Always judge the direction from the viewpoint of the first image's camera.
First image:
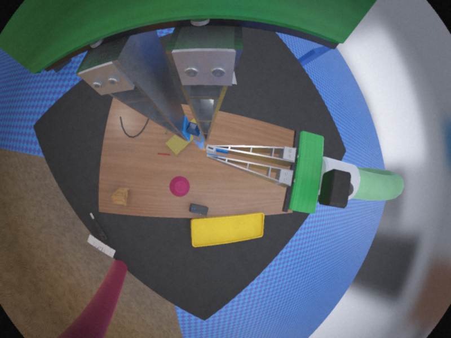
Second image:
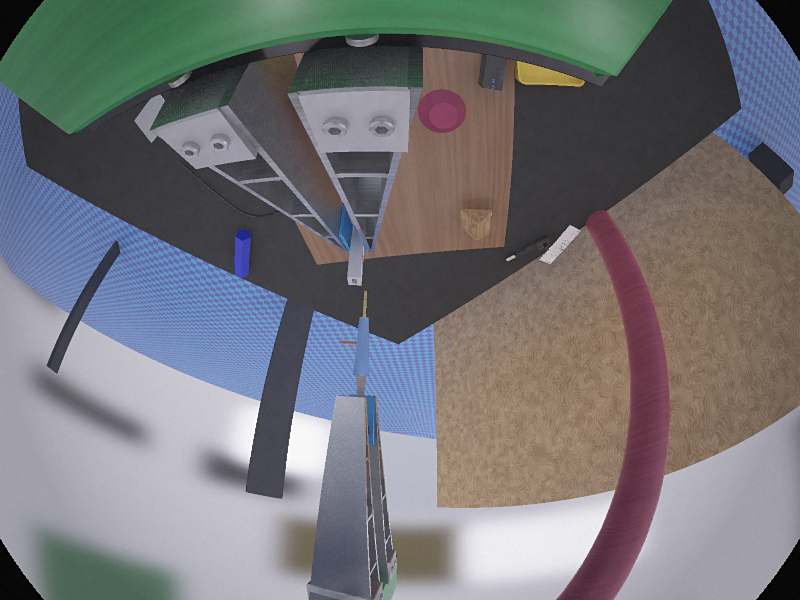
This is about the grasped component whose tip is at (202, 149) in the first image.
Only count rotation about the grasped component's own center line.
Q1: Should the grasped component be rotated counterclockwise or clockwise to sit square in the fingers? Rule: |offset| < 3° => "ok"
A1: counterclockwise
